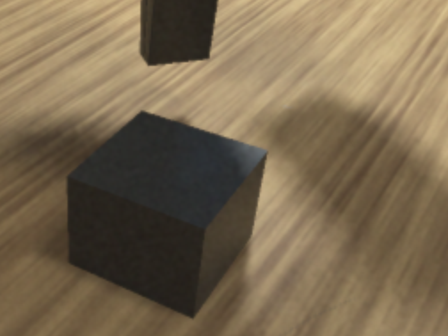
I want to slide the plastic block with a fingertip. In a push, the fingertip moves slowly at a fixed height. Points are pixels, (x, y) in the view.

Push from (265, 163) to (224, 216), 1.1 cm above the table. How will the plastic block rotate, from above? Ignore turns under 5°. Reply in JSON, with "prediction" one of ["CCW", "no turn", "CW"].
{"prediction": "CW"}
